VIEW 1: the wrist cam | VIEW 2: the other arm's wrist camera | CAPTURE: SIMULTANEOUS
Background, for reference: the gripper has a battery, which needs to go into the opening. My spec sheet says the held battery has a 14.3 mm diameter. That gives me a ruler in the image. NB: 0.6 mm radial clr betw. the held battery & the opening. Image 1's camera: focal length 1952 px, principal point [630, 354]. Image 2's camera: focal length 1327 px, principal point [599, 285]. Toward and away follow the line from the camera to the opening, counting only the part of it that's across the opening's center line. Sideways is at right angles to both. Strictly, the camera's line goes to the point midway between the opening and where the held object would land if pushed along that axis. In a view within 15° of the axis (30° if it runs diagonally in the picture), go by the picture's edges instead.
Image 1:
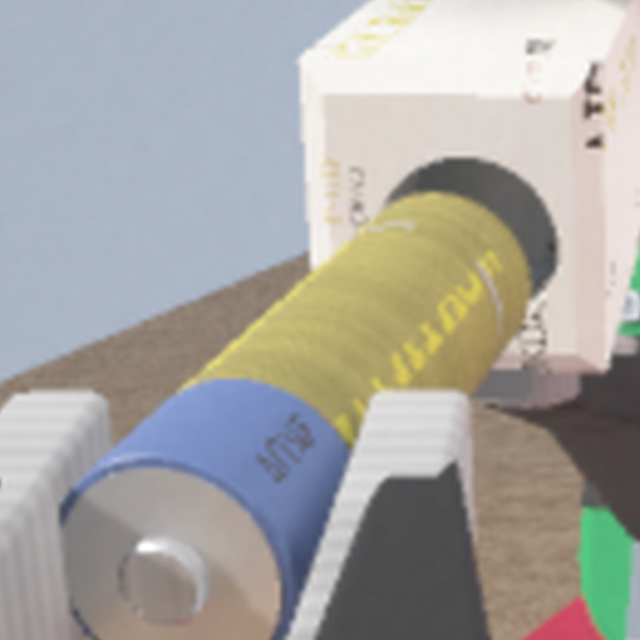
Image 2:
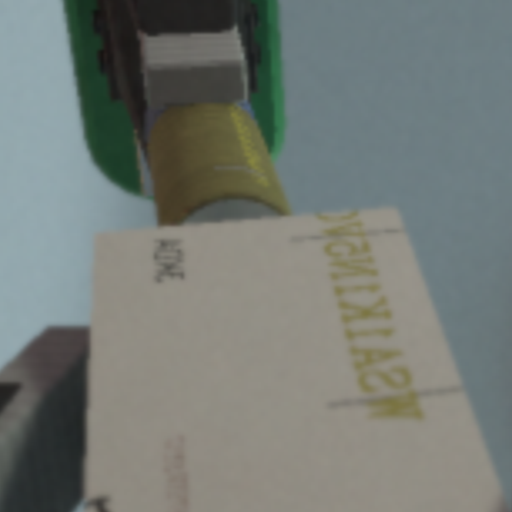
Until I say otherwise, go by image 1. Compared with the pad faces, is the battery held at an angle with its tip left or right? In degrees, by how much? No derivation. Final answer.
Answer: 12° right
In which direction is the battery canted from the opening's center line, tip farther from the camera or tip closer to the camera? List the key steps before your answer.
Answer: If it were straight, the battery would be seen about 20° from end-on
It's seen about 26° from end-on
Its back end leans 26 - 20 = 6° farther from the camera, so its tip points closer to the camera
Answer: Closer
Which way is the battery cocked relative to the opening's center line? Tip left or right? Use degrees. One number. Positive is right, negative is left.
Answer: 6
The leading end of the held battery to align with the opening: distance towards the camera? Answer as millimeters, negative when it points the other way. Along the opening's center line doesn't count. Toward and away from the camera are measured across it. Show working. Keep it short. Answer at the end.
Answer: Image 1: tip at [443, 279], opening at [466, 247]
Image 2: tip at [235, 258], opening at [236, 312]
Let g be the gap along the axis, d the offset away from image 1's camera, and s the offset to the right in image 1
s ≈ -0.3 mm
In image 1 it looks 3.0 mm out along the axis: 0.32 g + 0.95 d = 3.0
In image 2 it looks 5.6 mm out along the axis: 0.53 g - 0.4 d + 0.75 s = 5.6
Solving: g = 10.7 mm, d = -0.4 mm
Answer: -0.4
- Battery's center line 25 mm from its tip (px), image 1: [330, 401]
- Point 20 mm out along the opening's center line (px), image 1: [423, 324]
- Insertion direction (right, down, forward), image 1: [0.08, -0.33, 0.94]
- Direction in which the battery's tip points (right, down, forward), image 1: [0.21, -0.36, 0.91]
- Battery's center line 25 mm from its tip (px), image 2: [215, 182]
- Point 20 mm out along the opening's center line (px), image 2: [223, 217]
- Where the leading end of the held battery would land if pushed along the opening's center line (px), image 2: [242, 312]
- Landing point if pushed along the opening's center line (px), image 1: [465, 241]
